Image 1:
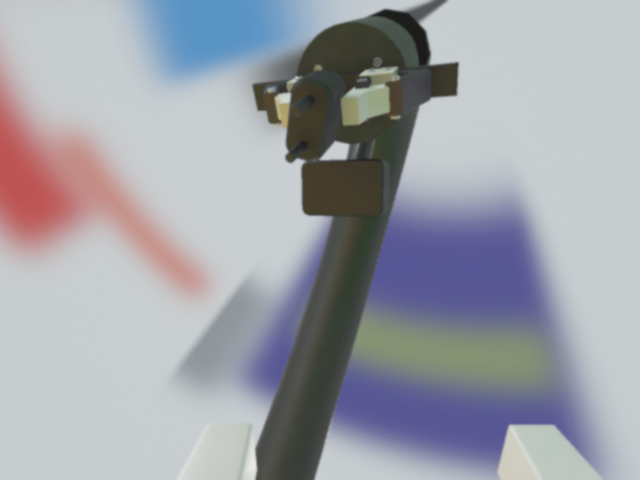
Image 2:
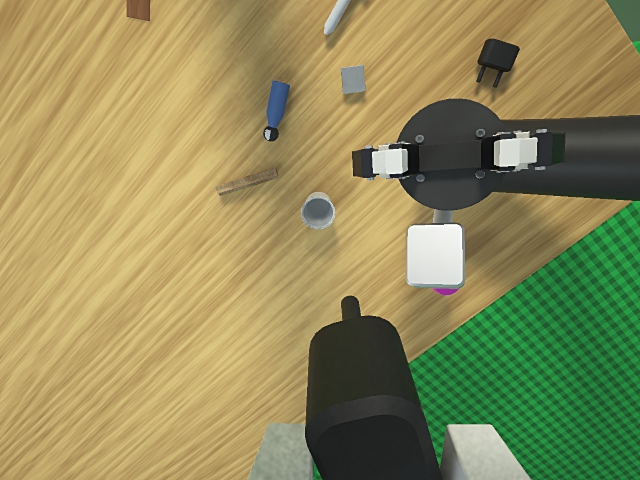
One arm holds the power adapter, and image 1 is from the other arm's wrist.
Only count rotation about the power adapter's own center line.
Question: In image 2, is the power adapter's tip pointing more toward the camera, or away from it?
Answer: Away
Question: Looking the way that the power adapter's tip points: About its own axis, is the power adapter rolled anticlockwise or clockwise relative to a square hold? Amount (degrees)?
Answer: 17° anticlockwise
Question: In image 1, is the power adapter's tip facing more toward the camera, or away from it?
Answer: Toward
